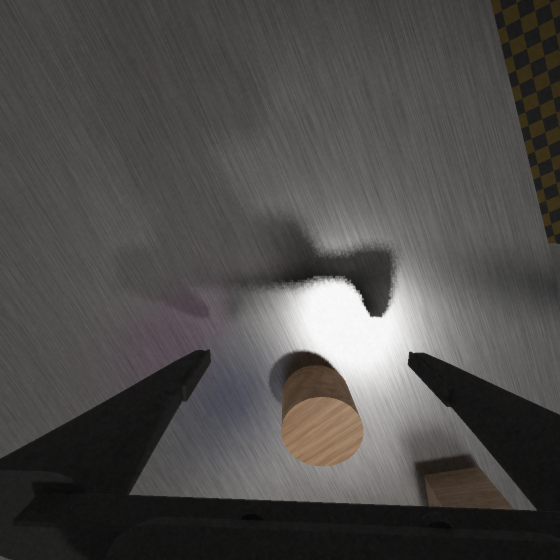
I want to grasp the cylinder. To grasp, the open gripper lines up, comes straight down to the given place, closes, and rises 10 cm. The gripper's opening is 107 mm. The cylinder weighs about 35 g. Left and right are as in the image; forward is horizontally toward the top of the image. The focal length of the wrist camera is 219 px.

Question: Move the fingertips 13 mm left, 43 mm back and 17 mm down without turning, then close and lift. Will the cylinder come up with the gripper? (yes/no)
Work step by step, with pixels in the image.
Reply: Open fingertips: [205, 400] and [366, 403]
Their height above the table: 16 mm
Way in: clear.
The fingers overlap it by 15 mm from their tips.
Width at the pads: 46 mm
Once gripped, the pads press on it about 10° from head-on.
Weight: about 35 g
Center of mass: [318, 412], 7 mm horizontally from the middle of where it's gripped
The pads can hold that.
Answer: yes

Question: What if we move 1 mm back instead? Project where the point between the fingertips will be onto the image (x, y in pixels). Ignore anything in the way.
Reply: [307, 359]

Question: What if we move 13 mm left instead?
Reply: [284, 356]

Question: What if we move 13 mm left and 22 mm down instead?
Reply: [284, 338]

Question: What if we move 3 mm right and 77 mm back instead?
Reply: [310, 472]
